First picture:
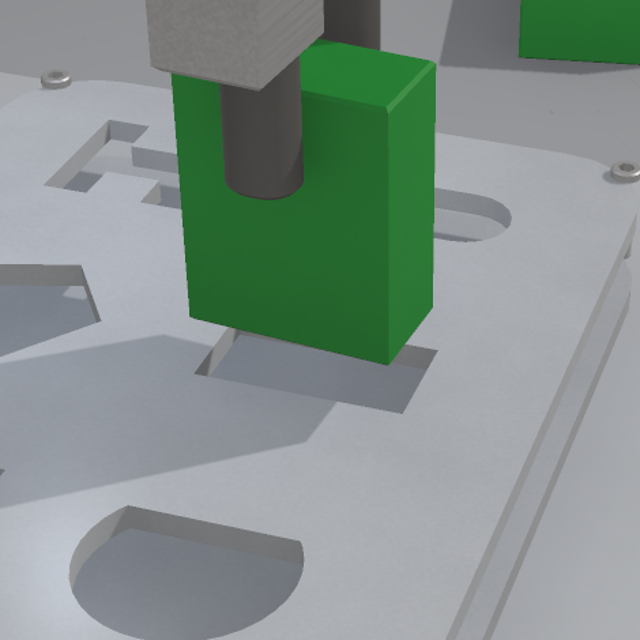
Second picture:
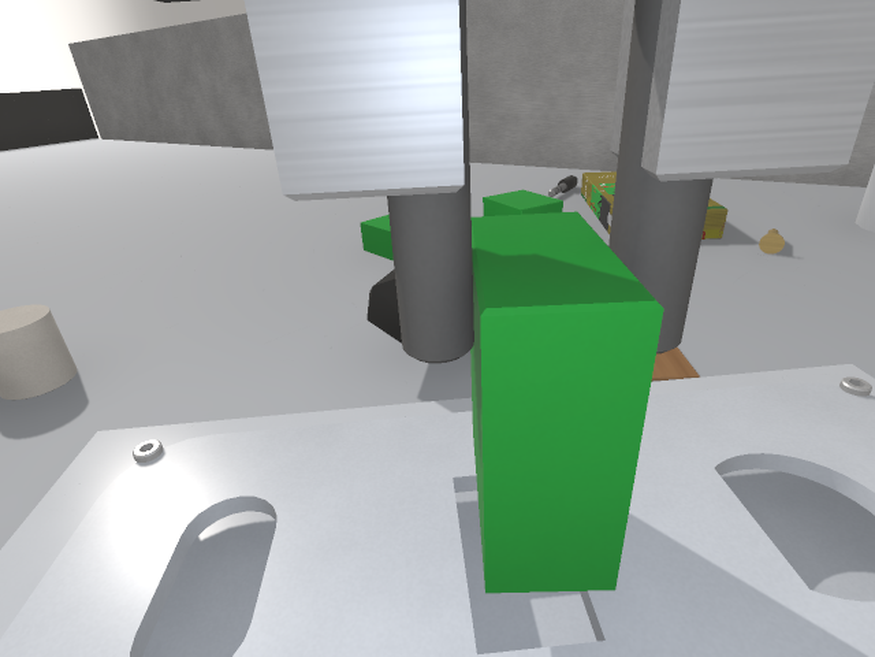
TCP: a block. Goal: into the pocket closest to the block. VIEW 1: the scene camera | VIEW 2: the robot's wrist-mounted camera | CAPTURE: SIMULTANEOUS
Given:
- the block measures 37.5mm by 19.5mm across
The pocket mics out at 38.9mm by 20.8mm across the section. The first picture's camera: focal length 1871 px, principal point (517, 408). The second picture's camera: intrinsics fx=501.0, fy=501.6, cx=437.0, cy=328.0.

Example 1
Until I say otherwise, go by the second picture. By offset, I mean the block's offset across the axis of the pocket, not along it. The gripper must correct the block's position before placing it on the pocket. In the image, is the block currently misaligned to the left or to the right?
To the right
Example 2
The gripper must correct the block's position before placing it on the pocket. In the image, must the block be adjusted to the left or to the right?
To the left
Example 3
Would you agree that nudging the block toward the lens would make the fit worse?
No
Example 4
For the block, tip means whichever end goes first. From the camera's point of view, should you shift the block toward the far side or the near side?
The near side
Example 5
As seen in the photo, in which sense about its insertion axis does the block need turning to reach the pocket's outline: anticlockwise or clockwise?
anticlockwise
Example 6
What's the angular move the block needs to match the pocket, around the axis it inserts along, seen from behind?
5 degrees counterclockwise
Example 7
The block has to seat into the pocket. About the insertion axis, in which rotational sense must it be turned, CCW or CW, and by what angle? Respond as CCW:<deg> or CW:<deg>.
CCW:5
